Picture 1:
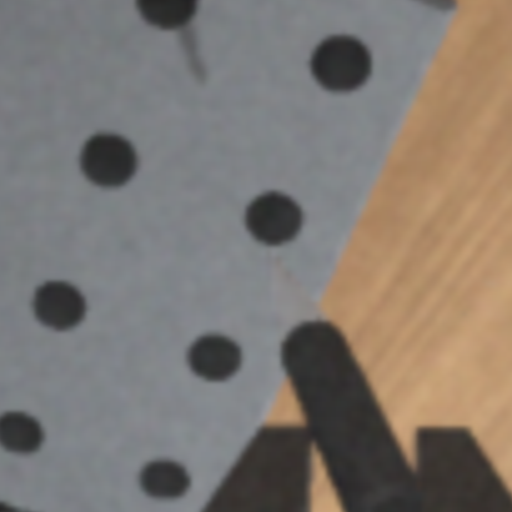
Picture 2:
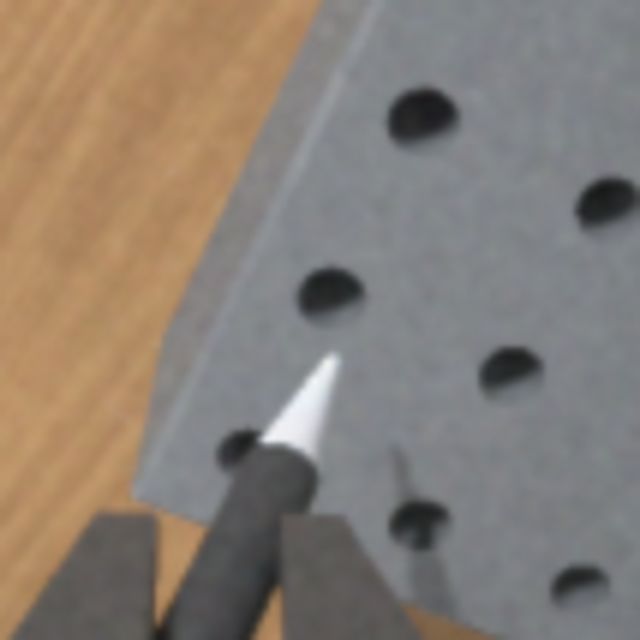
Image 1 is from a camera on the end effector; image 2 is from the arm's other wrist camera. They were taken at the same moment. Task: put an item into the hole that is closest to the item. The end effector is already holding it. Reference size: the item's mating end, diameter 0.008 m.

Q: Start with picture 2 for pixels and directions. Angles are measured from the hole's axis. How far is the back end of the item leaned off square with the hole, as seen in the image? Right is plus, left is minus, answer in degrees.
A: -12°
